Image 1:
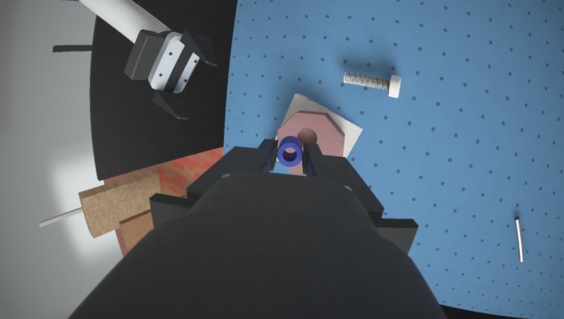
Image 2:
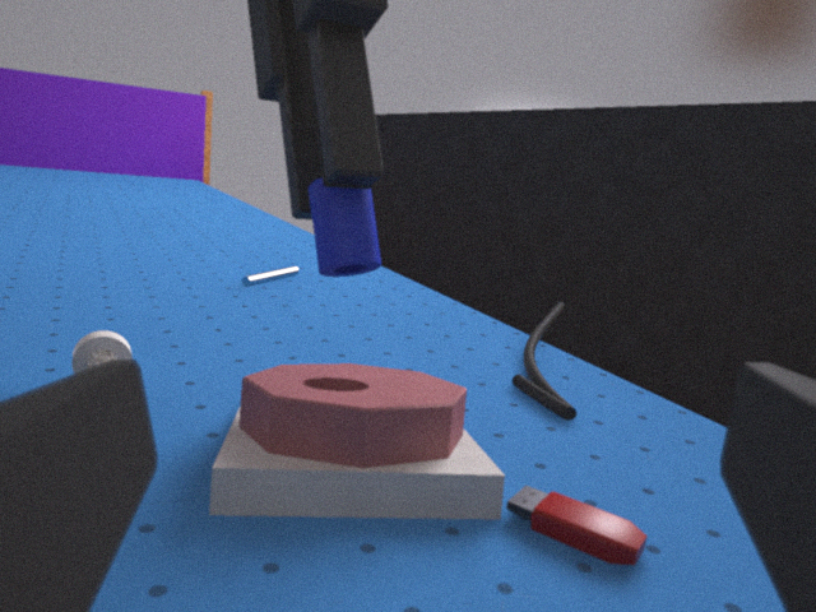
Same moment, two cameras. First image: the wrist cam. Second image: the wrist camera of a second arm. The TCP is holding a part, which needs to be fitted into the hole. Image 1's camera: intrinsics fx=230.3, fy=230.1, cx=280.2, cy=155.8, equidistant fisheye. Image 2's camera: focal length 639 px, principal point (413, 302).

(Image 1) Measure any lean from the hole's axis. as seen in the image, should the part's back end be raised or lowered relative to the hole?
it should be lowered.
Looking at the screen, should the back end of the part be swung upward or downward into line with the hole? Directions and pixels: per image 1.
downward
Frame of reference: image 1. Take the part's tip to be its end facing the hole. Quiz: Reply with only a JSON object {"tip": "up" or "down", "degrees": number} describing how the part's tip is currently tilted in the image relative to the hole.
{"tip": "down", "degrees": 3}
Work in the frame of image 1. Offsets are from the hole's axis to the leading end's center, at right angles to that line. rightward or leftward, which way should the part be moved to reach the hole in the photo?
rightward
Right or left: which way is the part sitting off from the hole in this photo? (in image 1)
left
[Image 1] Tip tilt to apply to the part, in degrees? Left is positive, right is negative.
-18°
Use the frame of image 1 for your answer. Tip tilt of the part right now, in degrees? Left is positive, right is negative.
+18°
